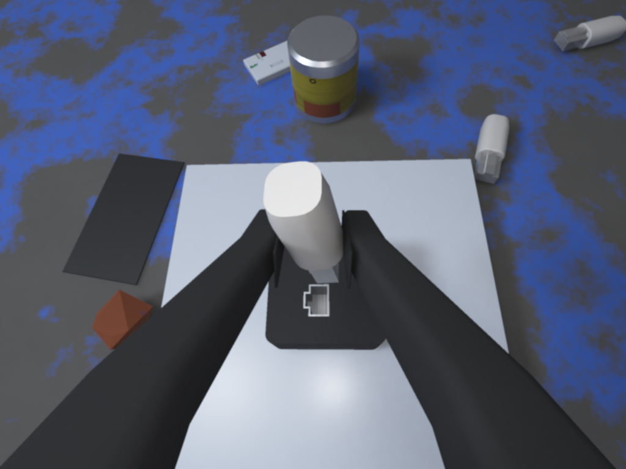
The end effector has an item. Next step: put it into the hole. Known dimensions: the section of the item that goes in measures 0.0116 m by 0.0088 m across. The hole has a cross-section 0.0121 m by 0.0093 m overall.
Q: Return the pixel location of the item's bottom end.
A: [328, 265]
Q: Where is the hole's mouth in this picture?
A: [318, 300]
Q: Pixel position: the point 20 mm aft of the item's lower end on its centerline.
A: [314, 236]
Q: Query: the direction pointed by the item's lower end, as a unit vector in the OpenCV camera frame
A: [0.21, 0.44, 0.87]
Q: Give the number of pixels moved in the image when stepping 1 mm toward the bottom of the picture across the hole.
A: 2.3
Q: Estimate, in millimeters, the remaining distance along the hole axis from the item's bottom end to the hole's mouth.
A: Unclear when looking along the axis: roughly 30 to 47 mm. A look from the side would settle it.
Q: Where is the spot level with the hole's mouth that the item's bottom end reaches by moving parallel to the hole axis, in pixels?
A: [329, 298]
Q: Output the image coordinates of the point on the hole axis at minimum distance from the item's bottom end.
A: [313, 267]
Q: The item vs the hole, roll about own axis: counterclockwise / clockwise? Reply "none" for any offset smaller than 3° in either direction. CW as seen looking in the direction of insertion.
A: none
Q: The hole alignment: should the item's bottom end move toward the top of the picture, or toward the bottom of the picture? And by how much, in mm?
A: 0.7 mm down
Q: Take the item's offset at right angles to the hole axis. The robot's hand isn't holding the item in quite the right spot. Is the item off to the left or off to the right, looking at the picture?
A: It's off to the right.
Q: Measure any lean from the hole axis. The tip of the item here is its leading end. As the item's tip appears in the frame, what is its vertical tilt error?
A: Tip tilted down
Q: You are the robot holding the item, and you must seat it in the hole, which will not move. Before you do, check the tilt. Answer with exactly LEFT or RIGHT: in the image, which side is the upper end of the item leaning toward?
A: LEFT
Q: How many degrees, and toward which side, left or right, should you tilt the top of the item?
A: 9.0 degrees, right
